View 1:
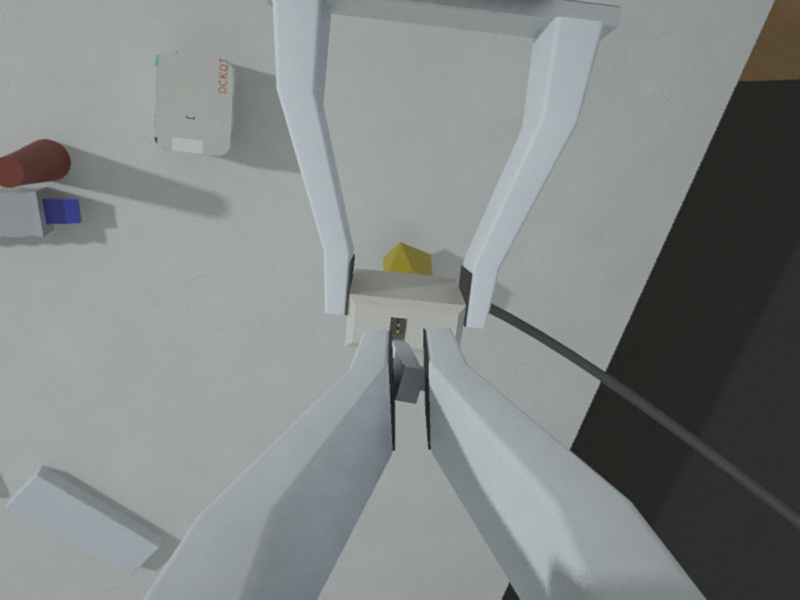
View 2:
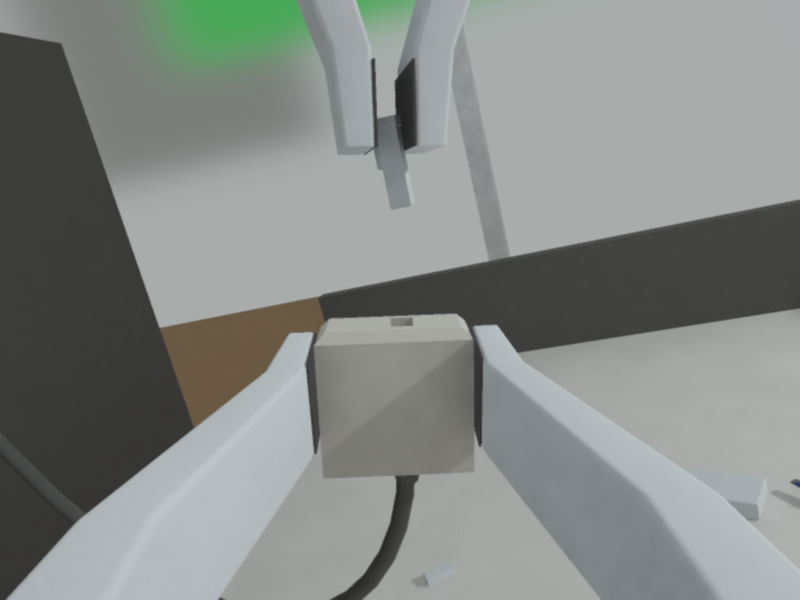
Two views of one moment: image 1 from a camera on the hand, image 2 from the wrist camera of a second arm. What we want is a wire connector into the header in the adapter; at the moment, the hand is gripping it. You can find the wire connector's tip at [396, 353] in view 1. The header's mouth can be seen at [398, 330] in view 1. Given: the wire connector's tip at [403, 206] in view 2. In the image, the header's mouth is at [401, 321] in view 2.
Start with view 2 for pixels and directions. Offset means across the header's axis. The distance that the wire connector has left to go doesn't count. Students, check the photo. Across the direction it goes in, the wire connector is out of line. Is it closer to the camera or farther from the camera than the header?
Closer
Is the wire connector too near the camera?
Yes
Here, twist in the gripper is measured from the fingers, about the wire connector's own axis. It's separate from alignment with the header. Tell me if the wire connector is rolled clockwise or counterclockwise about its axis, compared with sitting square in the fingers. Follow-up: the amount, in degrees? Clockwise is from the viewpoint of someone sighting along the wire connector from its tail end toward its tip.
18° clockwise
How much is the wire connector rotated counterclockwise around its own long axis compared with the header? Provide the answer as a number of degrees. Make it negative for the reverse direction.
-9
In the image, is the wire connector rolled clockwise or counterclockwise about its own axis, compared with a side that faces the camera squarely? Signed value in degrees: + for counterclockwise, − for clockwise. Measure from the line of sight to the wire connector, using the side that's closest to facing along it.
-9
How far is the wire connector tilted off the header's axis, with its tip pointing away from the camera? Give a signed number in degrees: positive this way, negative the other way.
0
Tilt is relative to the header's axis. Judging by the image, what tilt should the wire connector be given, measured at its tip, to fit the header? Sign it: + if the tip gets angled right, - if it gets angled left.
-9°
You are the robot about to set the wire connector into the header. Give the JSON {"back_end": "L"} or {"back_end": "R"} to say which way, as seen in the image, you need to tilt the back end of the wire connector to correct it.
{"back_end": "R"}
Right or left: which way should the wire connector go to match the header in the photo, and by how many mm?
Left, 1.2 mm
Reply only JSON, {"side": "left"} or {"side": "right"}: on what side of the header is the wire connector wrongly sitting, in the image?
{"side": "right"}
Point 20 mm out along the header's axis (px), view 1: [399, 355]
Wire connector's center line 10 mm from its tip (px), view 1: [403, 369]
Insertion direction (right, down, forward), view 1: [-0.02, -0.29, 0.96]
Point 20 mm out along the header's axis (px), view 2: [398, 236]
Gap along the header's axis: 26.8 mm
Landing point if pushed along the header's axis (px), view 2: [407, 325]
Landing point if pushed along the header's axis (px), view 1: [395, 319]
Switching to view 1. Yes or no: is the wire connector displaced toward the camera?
Yes
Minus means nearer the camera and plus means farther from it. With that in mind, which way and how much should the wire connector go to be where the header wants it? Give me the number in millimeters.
+3.3 mm
